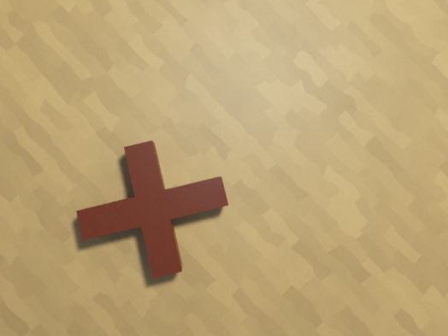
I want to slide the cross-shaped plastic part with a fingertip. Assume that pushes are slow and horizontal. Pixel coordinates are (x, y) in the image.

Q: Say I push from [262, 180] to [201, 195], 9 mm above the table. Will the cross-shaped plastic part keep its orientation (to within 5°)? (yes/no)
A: yes
